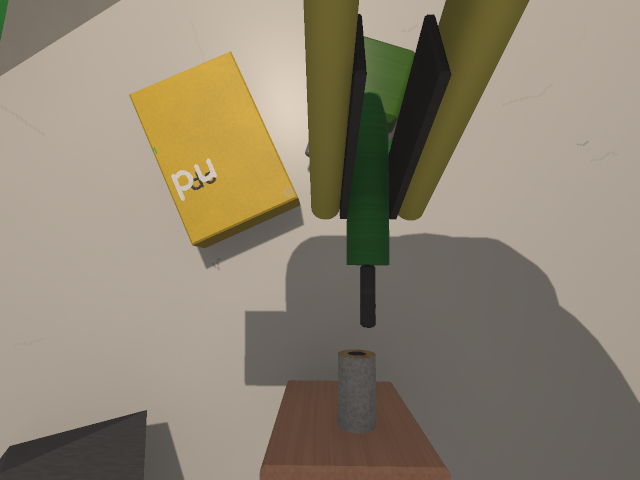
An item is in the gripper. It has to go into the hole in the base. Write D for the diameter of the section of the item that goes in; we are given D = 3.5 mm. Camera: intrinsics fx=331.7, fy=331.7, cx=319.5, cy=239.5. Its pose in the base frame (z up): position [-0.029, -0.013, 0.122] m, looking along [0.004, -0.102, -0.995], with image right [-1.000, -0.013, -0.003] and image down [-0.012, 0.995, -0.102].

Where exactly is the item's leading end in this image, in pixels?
(367, 326)
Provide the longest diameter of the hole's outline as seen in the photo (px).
18
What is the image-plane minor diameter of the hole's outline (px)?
4
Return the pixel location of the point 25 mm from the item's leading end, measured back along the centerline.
(367, 217)
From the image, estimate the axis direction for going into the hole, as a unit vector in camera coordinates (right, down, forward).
[-0.01, 0.99, -0.10]
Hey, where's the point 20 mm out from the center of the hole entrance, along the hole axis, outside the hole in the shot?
(356, 263)
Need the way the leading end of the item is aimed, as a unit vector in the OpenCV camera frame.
[-0.01, 0.99, -0.10]
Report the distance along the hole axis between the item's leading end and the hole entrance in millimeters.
5.8 mm
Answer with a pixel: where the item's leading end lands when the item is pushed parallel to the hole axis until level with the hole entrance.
(368, 353)
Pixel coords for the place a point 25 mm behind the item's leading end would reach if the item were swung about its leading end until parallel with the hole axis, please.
(367, 217)
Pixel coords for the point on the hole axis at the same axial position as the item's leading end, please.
(356, 327)
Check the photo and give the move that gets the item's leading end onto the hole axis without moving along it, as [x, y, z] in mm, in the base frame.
[2.6, 0.0, 0.6]
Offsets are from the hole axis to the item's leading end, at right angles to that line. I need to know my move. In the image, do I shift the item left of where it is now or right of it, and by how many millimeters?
Left of it, 2.5 mm
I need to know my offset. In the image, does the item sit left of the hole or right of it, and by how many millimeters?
Right of it, 2.5 mm
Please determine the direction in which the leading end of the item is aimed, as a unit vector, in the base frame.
[0.00, 1.00, 0.00]
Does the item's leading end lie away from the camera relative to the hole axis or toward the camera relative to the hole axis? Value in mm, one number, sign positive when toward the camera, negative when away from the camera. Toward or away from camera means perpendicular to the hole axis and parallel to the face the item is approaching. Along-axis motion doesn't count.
-0.9
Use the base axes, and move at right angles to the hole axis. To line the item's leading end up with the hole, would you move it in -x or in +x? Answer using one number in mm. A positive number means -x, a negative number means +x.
-2.6
